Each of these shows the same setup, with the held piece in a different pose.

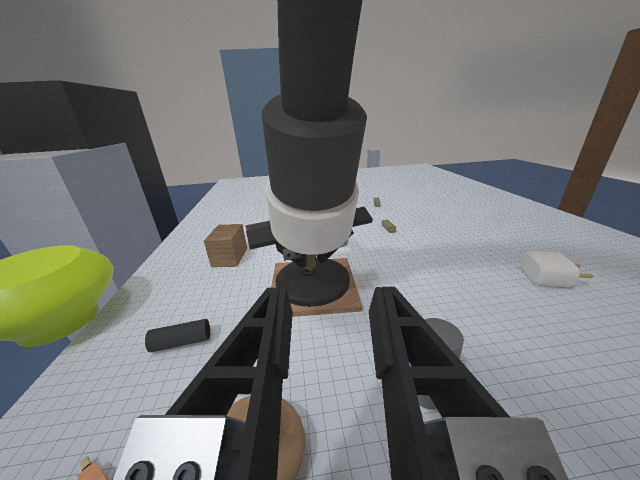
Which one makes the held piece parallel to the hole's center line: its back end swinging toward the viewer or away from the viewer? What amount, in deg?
Toward, 2°
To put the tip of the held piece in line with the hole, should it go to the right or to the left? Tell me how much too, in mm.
Left, 2 mm
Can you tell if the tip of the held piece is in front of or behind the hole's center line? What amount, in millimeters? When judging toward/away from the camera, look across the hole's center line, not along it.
In front, 2 mm
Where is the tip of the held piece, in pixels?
[309, 269]

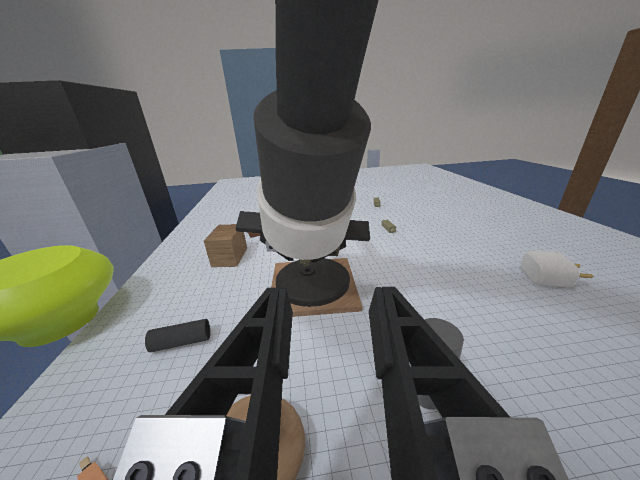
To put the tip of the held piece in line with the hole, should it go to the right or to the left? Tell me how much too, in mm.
0 mm
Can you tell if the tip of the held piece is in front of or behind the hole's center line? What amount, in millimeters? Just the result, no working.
In front, 5 mm
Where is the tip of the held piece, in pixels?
[306, 265]

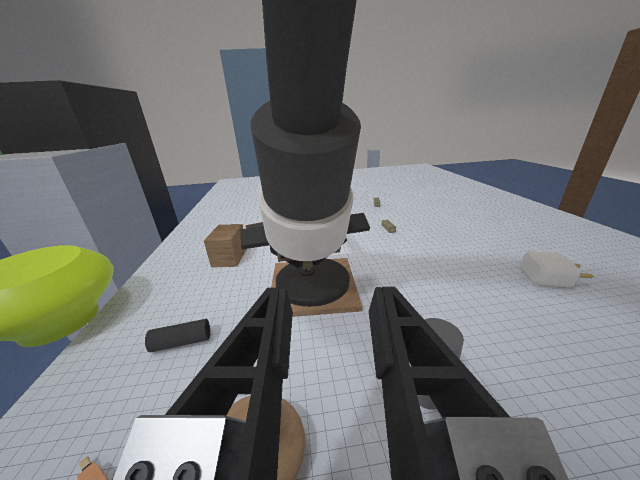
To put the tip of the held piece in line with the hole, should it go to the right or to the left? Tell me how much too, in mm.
0 mm
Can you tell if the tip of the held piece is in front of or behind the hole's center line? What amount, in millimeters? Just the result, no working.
In front, 1 mm
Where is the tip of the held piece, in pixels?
[307, 269]

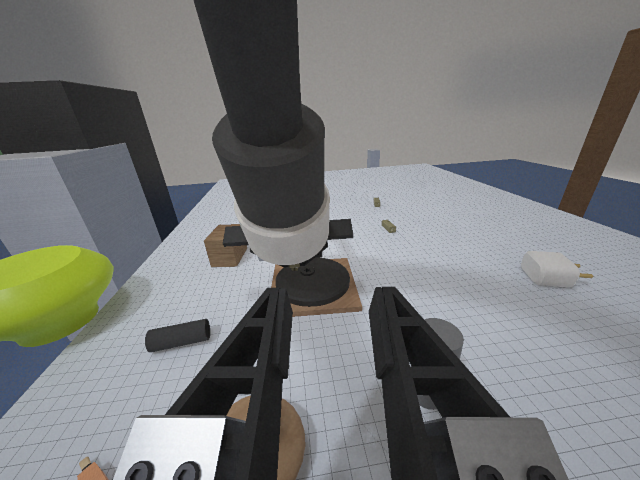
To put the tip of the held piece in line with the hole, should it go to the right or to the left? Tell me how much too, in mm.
Right, 13 mm
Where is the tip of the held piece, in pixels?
[295, 269]

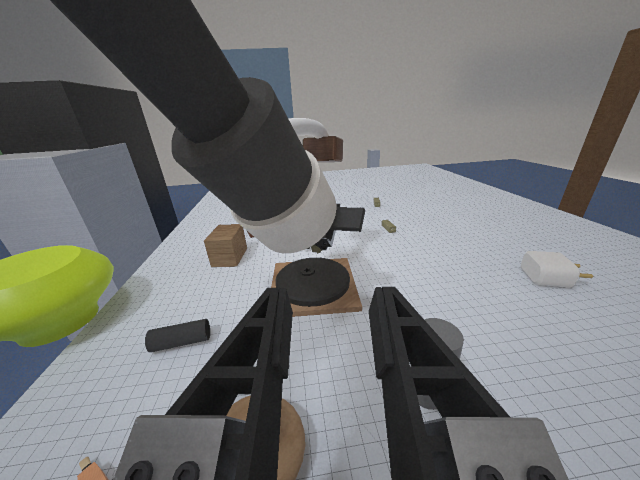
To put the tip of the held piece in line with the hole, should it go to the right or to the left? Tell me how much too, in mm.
Left, 13 mm
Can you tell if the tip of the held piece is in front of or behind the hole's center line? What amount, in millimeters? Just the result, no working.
Behind, 1 mm
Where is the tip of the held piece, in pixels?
[318, 251]

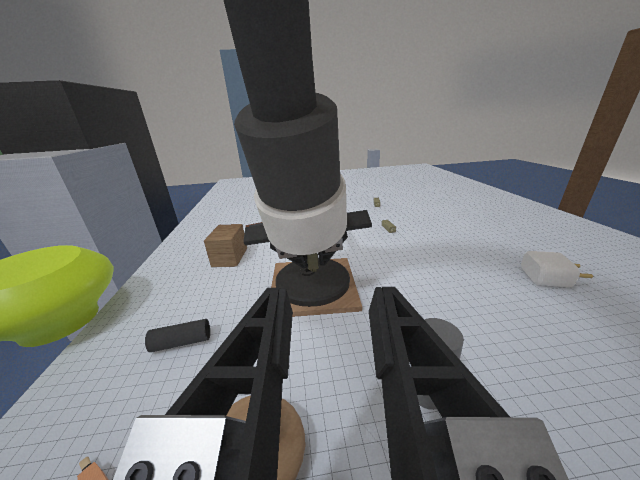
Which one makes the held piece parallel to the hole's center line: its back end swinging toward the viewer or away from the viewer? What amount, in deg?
Away, 3°
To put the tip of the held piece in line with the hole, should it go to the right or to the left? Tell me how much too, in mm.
Left, 7 mm
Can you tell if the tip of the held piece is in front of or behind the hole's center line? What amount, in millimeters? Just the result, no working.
In front, 2 mm
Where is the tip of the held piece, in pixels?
[313, 270]

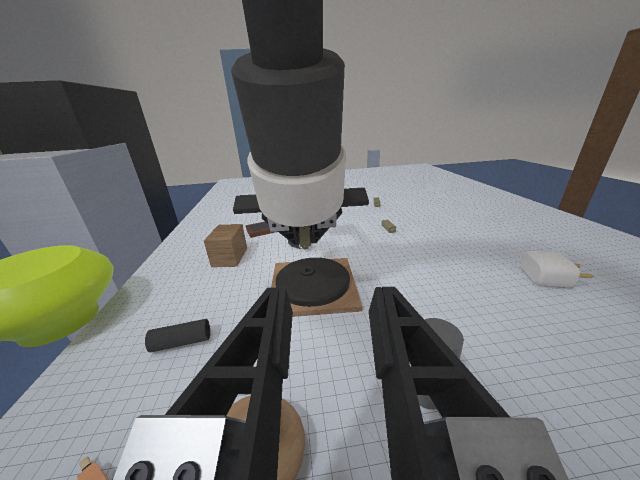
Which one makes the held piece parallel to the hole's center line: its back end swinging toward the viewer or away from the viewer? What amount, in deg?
0°
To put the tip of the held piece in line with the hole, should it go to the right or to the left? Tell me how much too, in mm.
0 mm
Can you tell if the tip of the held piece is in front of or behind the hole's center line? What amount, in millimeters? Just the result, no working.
0 mm
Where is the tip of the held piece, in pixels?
[305, 248]

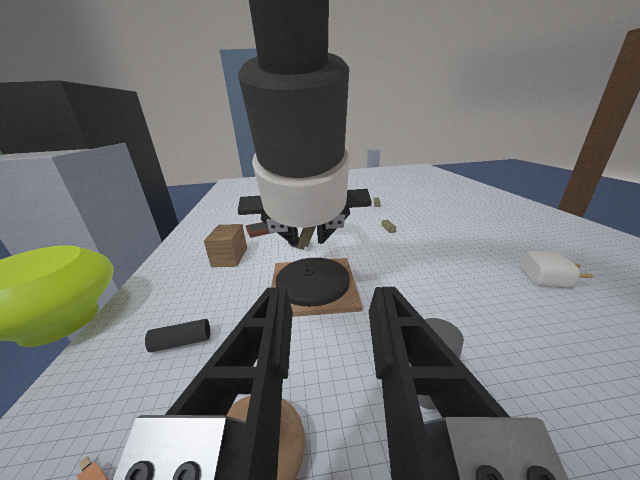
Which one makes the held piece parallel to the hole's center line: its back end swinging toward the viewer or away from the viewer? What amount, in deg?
Toward, 12°
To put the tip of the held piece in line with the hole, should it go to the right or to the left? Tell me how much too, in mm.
Right, 5 mm
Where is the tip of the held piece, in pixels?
[300, 248]
